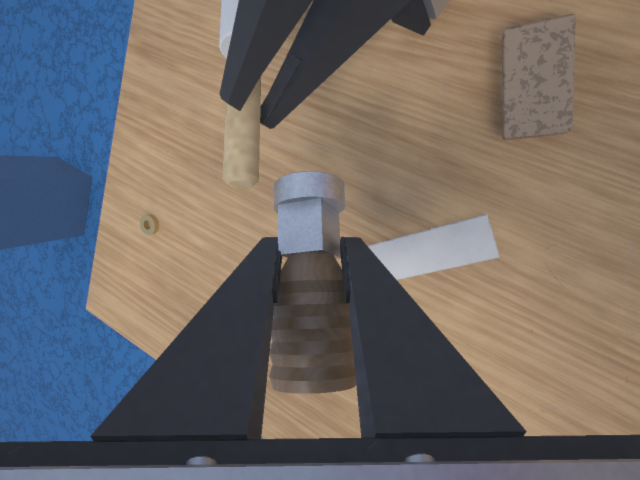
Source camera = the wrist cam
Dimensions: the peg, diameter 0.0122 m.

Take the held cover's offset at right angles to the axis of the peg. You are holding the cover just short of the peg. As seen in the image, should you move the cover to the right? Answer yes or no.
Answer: No
